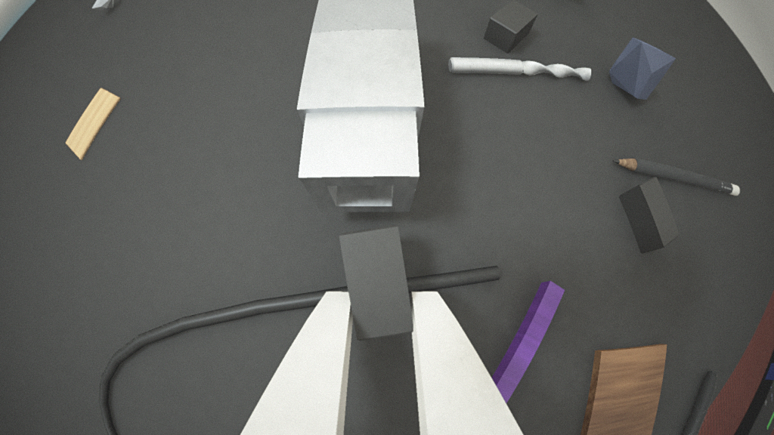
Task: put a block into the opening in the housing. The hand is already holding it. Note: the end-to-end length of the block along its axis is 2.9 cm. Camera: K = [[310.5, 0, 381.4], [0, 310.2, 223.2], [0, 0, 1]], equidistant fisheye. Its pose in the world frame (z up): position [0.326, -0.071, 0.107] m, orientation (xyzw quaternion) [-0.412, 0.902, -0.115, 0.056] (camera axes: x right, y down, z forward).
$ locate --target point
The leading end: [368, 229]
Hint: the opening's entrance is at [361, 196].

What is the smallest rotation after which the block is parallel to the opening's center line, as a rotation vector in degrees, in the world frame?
[8, 9, -9]
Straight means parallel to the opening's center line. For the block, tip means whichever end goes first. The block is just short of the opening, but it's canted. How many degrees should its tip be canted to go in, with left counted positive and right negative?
-10°
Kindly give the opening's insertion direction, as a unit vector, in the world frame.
[0.76, -0.65, 0.00]
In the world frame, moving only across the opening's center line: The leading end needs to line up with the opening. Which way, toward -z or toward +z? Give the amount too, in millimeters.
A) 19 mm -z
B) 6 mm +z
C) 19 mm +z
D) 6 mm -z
B
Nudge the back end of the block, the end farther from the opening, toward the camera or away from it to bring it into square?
Toward the camera
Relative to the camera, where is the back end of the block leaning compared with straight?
Away from the camera
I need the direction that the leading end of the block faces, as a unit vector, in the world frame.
[0.83, -0.51, 0.20]
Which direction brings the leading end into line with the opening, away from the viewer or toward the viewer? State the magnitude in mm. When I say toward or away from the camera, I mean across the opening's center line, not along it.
toward, 6 mm
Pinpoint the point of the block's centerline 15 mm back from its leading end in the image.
[377, 282]
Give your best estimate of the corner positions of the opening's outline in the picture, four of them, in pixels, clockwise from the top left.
[326, 185], [393, 185], [391, 206], [336, 206]
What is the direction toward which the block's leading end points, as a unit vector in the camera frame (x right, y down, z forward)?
[-0.16, -0.99, 0.05]
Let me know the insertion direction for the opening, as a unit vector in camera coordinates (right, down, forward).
[0.00, -0.97, 0.25]
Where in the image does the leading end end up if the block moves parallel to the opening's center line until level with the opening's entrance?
[369, 203]
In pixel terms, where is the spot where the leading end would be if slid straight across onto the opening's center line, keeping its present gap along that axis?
[361, 224]
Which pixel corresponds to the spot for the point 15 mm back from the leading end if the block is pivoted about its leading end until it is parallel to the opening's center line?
[368, 283]
